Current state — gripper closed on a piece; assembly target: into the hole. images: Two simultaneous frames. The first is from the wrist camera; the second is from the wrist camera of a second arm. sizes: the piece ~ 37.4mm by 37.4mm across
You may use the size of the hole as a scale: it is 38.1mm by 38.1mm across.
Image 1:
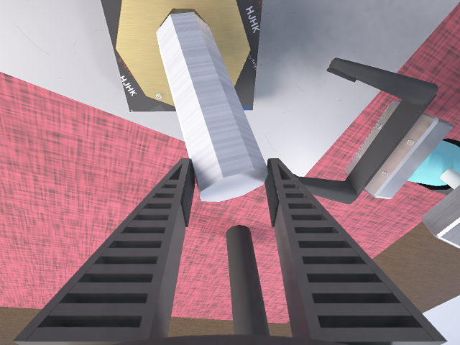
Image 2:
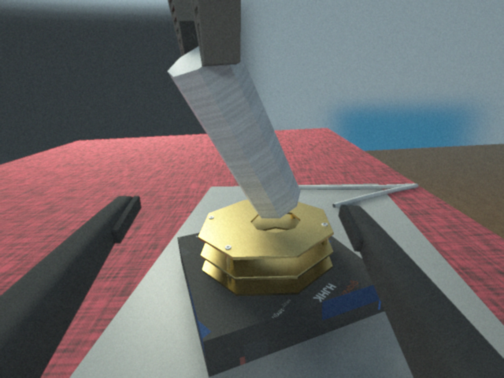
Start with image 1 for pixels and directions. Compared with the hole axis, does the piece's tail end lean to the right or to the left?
right
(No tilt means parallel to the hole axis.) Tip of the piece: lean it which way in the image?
Right
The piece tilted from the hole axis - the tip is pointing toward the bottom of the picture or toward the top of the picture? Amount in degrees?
27° up
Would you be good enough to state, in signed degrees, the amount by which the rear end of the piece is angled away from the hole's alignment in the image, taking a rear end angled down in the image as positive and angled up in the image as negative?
+27°
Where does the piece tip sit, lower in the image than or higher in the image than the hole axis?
higher
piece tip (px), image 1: [184, 39]
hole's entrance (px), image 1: [185, 37]
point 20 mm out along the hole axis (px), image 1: [184, 42]
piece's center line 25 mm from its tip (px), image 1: [192, 63]
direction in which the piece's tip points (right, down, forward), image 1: [-0.30, -0.88, 0.37]
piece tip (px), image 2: [276, 199]
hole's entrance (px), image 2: [275, 220]
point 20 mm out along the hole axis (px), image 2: [274, 197]
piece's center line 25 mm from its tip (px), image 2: [265, 177]
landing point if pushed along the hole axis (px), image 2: [277, 220]
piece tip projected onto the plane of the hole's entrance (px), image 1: [185, 35]
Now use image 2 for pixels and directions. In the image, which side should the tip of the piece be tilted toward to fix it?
Left
